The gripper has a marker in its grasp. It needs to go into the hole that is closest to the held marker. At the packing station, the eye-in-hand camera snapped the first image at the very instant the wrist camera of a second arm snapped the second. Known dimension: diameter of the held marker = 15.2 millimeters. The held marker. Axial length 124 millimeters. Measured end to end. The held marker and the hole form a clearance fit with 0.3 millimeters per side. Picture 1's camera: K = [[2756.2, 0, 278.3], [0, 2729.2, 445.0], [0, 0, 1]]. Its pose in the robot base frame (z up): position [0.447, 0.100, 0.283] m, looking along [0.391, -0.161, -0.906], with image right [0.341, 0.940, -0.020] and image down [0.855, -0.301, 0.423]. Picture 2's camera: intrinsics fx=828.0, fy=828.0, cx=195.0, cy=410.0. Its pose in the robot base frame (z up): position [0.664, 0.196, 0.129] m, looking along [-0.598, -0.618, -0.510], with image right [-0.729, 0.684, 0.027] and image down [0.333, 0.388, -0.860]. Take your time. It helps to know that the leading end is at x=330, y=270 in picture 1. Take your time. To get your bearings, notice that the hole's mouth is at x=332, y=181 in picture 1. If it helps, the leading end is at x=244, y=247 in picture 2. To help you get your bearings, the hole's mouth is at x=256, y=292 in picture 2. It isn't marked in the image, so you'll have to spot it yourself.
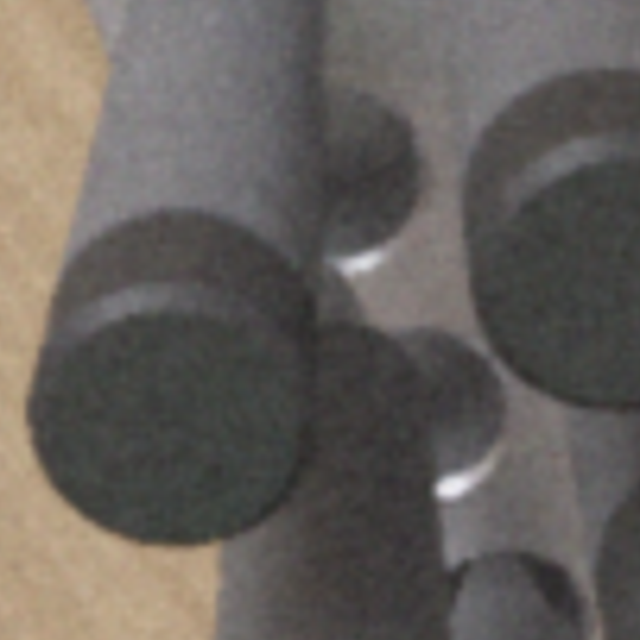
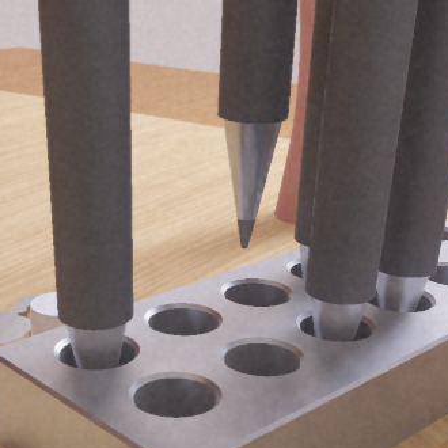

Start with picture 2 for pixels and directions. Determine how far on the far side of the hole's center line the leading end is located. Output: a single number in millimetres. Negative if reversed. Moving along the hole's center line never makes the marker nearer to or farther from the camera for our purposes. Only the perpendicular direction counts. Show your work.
Picture 2: leading end at x=244, y=247, hole at x=256, y=292
Picture 1: leading end at x=330, y=270, hole at x=332, y=181
Let g be the gap along the axis, d the offset away from picture 2's camera, and s the offset to the right in picture 2
s ≈ -3.6 mm
In picture 2 it looks 10.0 mm out along the axis: 0.92 g + 0.38 d = 10.0
In picture 1 it looks -0.2 mm across the axis (right is positive): -0.88 d + 0.47 s = -0.2
Solving: g = 11.6 mm, d = -1.7 mm
Answer: -1.7
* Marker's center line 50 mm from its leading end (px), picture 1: x=332, y=532
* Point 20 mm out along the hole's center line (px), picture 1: x=332, y=262
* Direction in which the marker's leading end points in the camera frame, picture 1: [0.01, -0.42, 0.91]
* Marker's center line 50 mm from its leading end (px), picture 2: x=259, y=10
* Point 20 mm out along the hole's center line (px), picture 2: x=262, y=210
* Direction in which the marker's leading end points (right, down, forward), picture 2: [-0.03, 0.86, 0.51]
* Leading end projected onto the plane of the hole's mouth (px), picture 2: x=241, y=294
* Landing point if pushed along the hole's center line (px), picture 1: x=330, y=223
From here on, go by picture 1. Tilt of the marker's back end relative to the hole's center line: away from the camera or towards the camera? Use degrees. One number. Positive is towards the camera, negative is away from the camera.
0
